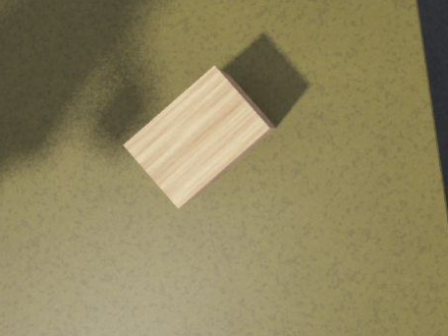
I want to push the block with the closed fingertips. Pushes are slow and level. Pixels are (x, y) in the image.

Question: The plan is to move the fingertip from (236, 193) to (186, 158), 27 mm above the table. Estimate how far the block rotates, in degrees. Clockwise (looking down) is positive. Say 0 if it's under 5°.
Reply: 30
